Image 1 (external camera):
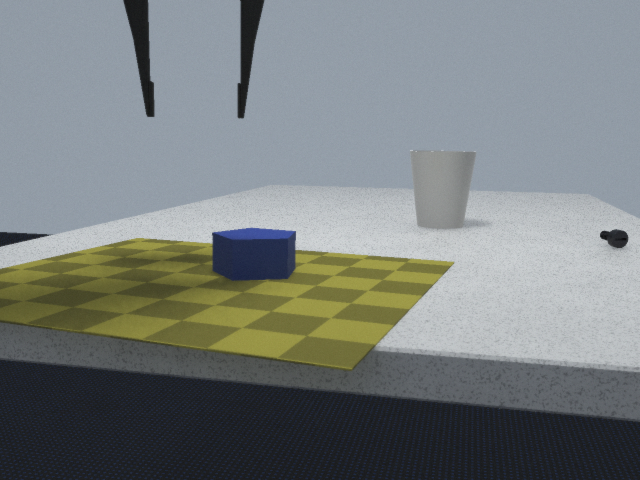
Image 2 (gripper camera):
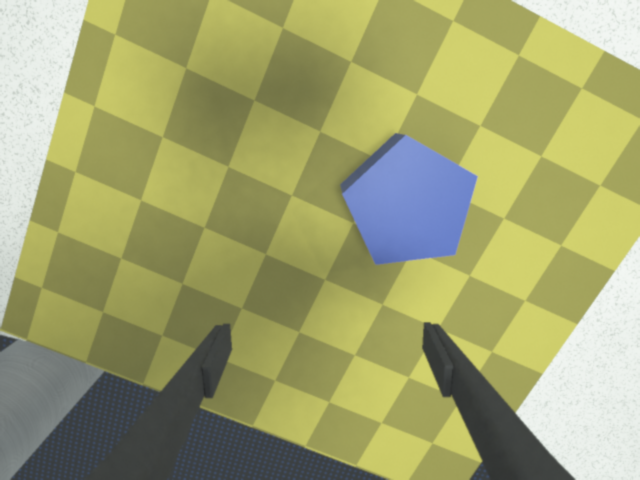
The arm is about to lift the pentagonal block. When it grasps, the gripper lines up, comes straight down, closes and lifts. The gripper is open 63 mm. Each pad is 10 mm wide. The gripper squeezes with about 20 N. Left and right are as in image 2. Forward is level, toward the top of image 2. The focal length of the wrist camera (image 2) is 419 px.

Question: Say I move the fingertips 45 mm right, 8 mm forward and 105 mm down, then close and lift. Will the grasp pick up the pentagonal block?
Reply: Yes.

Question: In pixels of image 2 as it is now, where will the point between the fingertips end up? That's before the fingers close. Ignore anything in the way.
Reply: (405, 230)

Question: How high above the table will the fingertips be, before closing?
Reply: 20 mm
